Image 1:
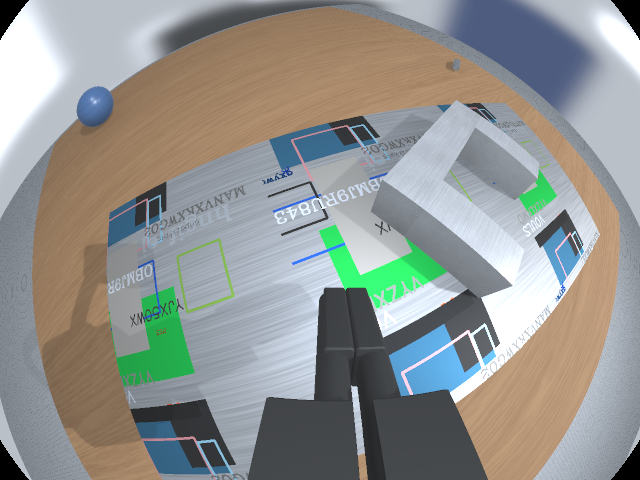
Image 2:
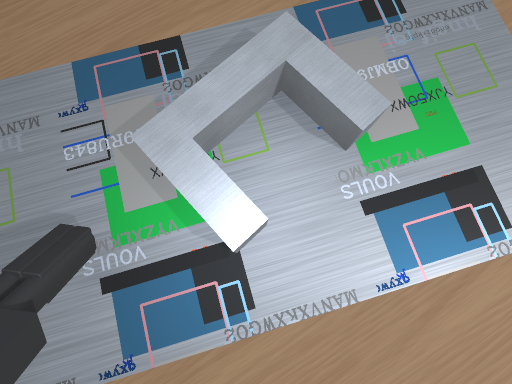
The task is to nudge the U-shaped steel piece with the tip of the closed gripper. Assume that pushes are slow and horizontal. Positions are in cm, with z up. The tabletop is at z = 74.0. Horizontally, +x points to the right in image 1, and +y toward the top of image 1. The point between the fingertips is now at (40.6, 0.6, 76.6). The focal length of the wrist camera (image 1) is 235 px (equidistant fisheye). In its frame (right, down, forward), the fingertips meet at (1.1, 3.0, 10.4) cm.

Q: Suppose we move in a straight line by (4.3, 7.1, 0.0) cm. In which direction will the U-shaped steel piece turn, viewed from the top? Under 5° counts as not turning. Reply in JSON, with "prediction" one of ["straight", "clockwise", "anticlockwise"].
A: {"prediction": "clockwise"}
